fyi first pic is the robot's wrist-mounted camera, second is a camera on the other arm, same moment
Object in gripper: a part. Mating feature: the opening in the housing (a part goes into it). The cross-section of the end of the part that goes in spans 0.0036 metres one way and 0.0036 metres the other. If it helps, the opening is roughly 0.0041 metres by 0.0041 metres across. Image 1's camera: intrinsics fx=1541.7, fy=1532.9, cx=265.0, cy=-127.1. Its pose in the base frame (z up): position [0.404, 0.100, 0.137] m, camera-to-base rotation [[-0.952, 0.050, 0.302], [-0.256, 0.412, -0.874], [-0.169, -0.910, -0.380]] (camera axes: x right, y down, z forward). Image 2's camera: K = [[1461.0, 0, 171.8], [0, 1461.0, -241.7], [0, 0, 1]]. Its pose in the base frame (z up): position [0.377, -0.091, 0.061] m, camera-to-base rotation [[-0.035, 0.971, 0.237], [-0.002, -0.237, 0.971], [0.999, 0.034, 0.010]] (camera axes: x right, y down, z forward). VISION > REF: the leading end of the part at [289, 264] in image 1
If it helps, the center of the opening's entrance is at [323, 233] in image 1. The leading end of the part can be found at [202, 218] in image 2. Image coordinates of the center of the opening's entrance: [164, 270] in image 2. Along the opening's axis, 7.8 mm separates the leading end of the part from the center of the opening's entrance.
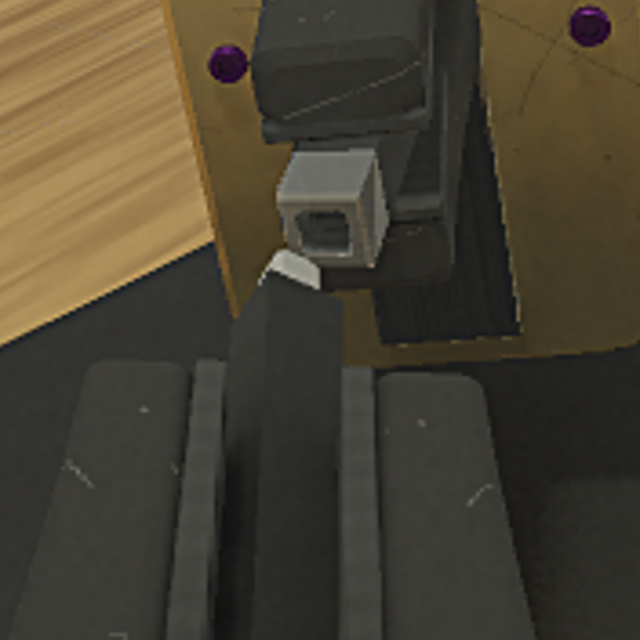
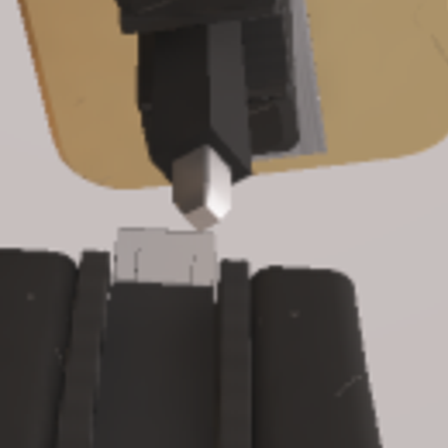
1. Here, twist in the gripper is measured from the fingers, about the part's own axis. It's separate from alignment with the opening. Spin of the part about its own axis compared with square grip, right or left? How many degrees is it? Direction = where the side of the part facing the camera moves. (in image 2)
26° left
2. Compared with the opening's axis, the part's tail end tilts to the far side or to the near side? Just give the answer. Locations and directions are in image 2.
Near side
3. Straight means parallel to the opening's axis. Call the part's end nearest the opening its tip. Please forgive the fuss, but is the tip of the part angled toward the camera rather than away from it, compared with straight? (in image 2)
No
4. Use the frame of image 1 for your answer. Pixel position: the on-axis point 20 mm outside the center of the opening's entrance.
[257, 404]
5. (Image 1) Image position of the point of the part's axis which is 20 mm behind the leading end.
[282, 461]
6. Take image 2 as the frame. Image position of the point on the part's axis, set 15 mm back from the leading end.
[199, 92]
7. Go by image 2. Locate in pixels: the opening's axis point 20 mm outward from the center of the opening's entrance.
[172, 135]
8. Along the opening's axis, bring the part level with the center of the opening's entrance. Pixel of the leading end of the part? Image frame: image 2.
[201, 277]
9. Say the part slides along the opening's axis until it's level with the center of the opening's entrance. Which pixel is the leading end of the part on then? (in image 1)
[313, 205]
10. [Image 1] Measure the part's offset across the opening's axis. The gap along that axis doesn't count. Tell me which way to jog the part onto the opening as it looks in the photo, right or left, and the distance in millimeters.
Right, 1.6 millimeters
